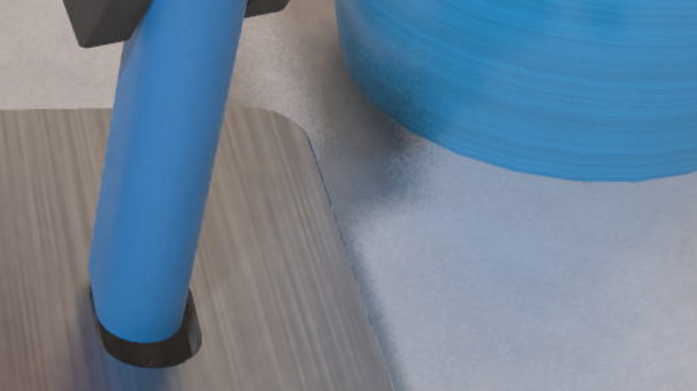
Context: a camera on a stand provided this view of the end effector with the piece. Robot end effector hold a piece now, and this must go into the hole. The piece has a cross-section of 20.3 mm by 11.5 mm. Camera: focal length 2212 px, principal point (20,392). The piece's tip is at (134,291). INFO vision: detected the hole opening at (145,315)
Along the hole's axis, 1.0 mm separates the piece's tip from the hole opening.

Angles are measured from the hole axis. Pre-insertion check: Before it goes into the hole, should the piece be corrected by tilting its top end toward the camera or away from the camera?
Its top end should be tilted 4° away from the camera.
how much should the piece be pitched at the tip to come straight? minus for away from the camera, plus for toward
+4°
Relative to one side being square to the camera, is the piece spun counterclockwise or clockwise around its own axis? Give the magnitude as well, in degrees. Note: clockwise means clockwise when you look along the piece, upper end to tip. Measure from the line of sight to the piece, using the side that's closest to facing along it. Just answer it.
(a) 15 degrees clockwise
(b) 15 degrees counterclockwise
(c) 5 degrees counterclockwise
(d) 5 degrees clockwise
b
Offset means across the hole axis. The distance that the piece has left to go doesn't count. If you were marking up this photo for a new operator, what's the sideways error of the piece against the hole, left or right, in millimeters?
Left, 1.7 mm
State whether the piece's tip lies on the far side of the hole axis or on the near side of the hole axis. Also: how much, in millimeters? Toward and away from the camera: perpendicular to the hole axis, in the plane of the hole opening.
3.6 mm to the far side
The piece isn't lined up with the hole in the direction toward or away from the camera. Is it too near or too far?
Too far
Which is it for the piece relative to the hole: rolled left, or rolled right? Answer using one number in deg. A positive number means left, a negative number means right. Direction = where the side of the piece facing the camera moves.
-1
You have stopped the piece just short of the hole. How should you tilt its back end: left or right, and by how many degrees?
Left, 4°
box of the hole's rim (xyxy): [94, 267, 196, 364]
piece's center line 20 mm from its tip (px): (155,174)
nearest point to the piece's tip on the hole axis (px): (145,308)
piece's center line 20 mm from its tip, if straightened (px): (145,167)
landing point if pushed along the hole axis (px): (133,297)
